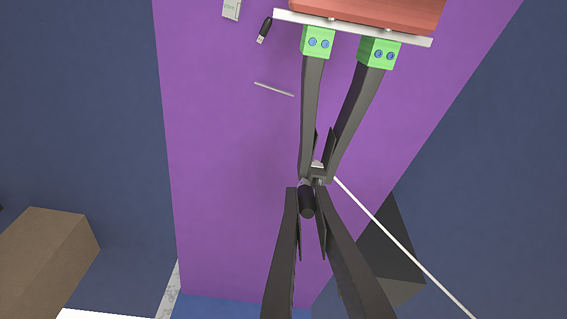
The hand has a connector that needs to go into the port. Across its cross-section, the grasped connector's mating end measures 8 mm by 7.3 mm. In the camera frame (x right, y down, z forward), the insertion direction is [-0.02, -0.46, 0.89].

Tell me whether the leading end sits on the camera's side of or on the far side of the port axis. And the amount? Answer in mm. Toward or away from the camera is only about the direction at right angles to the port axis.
Camera's side, 5 mm
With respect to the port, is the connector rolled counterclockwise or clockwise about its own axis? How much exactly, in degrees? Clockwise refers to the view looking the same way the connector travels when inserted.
Unclear from this view: somewhere between 31° clockwise and 2° clockwise. I'd look again from closer, or from another side.
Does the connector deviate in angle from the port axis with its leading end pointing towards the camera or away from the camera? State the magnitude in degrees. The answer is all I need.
Away, 4°
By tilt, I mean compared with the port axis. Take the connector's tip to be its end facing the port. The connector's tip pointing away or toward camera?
away
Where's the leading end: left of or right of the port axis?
Left
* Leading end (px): (303, 182)
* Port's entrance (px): (316, 182)
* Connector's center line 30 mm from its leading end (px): (306, 205)
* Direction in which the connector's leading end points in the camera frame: [0.00, -0.41, 0.91]
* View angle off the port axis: 35°
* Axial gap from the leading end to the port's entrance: 3 mm
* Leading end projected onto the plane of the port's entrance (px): (303, 180)
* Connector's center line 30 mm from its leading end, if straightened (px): (307, 207)
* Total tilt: 4°
